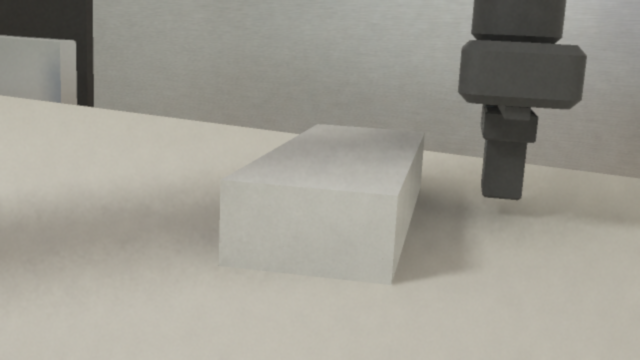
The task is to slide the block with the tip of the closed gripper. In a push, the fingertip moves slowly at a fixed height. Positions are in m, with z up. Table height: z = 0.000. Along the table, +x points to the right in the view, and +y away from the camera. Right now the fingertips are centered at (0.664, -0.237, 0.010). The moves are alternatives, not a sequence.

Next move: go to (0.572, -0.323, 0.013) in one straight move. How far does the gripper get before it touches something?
About 0.055 m

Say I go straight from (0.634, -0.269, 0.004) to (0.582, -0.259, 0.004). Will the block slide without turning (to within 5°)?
Yes

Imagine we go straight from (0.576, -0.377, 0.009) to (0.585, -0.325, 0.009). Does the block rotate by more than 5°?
No.

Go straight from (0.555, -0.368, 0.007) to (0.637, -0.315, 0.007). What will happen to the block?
It slides, and turns counterclockwise by about 35° (seen from above).

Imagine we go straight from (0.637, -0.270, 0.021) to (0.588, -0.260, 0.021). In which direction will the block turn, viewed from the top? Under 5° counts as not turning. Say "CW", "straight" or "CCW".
straight

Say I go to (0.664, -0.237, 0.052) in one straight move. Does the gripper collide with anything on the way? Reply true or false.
false

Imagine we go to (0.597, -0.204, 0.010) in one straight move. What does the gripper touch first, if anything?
The block

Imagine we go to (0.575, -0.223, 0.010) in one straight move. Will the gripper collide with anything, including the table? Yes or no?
Yes

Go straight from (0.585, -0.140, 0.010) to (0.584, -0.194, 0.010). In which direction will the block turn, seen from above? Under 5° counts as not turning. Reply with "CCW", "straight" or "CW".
straight
